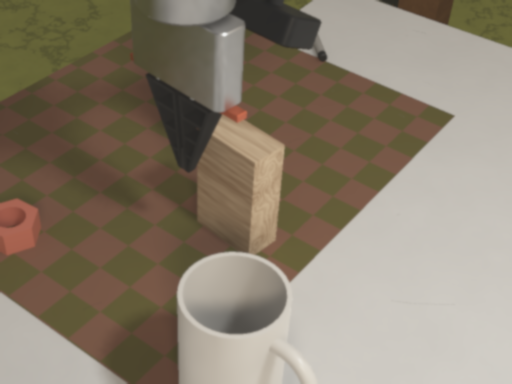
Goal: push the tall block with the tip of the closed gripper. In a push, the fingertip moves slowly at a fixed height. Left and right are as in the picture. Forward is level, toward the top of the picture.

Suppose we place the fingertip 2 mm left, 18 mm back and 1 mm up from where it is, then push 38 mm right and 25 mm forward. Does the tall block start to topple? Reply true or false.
true
